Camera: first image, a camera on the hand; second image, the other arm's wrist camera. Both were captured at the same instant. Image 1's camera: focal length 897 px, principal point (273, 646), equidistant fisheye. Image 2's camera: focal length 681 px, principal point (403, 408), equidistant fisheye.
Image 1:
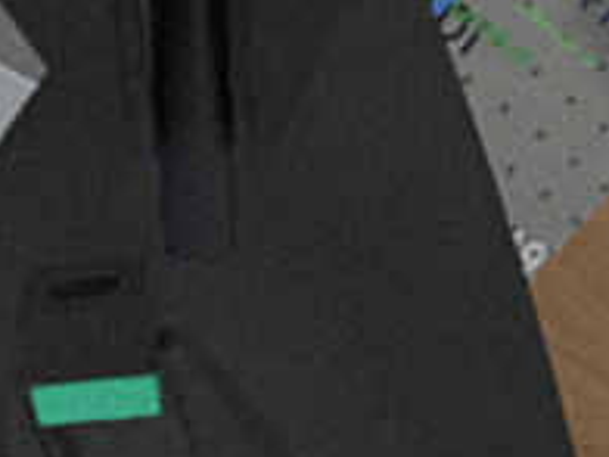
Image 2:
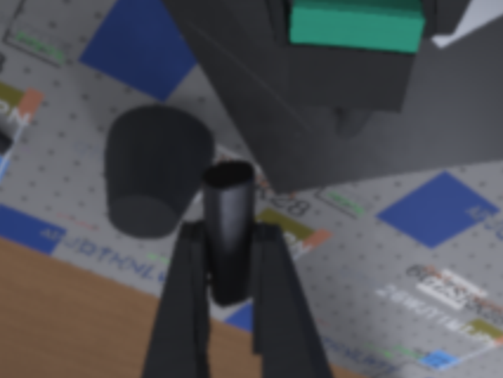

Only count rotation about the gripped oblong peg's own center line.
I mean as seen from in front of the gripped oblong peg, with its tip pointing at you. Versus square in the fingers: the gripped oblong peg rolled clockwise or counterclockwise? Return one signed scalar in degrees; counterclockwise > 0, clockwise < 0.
22
